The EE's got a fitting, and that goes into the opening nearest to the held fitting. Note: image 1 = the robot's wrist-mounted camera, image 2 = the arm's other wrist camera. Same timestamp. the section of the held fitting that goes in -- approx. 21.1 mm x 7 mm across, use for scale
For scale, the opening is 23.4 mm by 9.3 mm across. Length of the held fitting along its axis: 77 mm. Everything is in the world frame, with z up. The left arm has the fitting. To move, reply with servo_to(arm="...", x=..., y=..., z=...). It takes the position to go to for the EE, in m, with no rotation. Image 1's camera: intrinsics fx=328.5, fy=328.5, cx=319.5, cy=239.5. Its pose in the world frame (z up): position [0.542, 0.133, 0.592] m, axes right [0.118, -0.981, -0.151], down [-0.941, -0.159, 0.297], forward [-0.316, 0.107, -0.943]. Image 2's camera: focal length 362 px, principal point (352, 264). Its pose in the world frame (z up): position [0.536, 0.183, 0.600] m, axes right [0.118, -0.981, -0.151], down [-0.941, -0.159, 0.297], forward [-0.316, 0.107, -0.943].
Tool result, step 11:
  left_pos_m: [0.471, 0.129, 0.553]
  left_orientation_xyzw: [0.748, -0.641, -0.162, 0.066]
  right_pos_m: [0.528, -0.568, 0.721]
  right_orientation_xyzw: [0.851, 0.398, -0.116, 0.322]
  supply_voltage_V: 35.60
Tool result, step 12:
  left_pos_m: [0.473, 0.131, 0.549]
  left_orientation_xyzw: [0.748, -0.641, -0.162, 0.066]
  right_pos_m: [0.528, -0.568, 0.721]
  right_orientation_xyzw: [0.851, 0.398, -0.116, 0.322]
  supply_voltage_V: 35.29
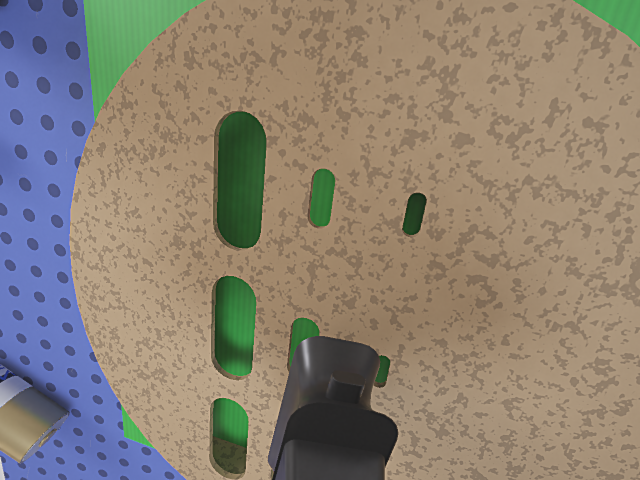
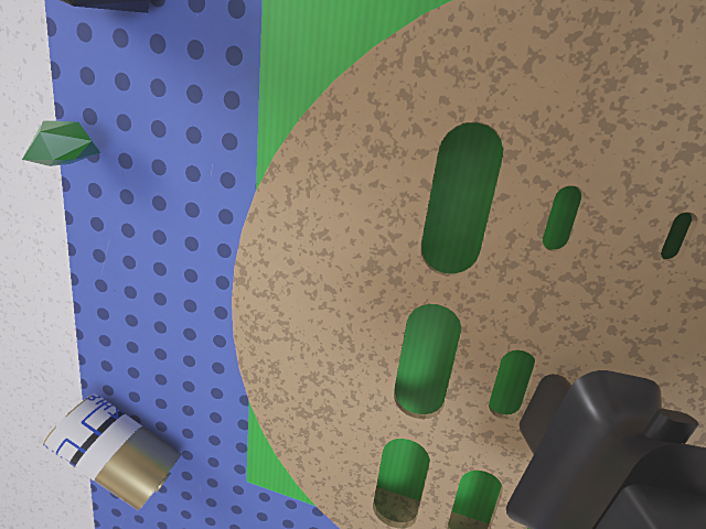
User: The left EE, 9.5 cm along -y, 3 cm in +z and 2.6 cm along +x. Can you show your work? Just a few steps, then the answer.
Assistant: Now at [0.473, 0.131, 0.549]
Move by [0.026, -0.095, 0.030]
x: 0.473 + 0.026 = 0.499
y: 0.131 - 0.095 = 0.036
z: 0.549 + 0.030 = 0.579
Final answer: servo_to(arm="left", x=0.499, y=0.036, z=0.579)

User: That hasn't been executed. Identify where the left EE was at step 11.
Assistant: [0.471, 0.129, 0.553]

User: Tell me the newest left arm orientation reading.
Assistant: [0.748, -0.641, -0.162, 0.066]

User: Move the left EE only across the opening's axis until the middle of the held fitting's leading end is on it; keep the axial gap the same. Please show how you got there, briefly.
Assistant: Now at [0.473, 0.131, 0.549]
Move by [0.000, 0.007, -0.001]
x: 0.473 + 0.000 = 0.473
y: 0.131 + 0.007 = 0.138
z: 0.549 - 0.001 = 0.548
Final answer: servo_to(arm="left", x=0.473, y=0.138, z=0.548)
